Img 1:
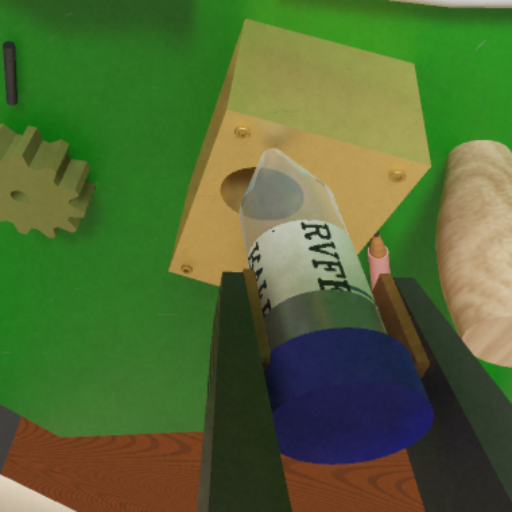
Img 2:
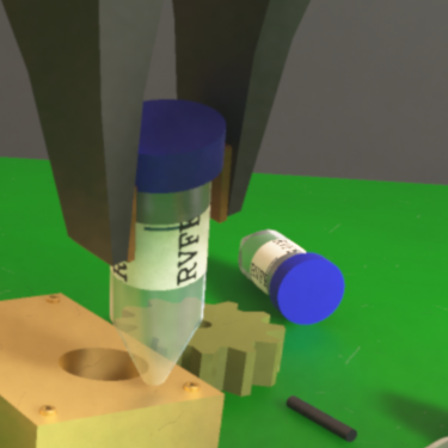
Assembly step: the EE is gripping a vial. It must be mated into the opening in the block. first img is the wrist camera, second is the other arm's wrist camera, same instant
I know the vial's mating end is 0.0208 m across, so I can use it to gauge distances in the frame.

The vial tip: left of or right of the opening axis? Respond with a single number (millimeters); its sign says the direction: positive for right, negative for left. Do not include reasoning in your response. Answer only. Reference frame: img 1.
+1.5
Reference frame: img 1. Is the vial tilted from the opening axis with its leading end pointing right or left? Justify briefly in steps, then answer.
Leading end at (271, 156)
50 mm back along its center line: (322, 338)
If it were straight, that would be at (250, 353)
The difference has a component of 68.7 px right
At about 5.84 px/mm, that's 68.7 / 5.84 = 11.8 mm
Its rear end leans asin(11.8 / 50) = 14° that way, so its leading end points left
=> left
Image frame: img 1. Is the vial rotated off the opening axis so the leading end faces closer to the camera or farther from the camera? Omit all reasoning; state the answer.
farther
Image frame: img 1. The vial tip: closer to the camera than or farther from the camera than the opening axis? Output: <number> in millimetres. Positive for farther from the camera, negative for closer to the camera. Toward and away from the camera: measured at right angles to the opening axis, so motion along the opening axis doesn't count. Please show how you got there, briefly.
Img 1: leading end at (271, 156), opening at (261, 195)
Img 2: leading end at (153, 378), opening at (103, 363)
Let g be the gap along the axis, d the offset away from img 1's camera, and s the offset to the right in img 1
s ≈ 1.5 mm
In img 1 it looks -9.7 mm out along the axis: 0.78 g + 0.63 d = -9.7
In img 2 it looks 12.2 mm across the axis (right is positive): -0.71 d - 0.71 s = 12.2
Solving: g = 2.7 mm, d = -18.7 mm
=> -18.7
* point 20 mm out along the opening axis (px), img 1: (254, 257)
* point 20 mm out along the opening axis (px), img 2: (109, 287)
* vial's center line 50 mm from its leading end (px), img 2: (160, 191)
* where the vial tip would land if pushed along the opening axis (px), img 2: (152, 389)
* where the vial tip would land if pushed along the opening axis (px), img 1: (272, 148)
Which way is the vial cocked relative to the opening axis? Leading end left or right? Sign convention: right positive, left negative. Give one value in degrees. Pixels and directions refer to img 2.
+3
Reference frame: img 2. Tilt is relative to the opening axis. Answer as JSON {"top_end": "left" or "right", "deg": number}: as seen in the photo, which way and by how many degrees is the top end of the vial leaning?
{"top_end": "left", "deg": 3}
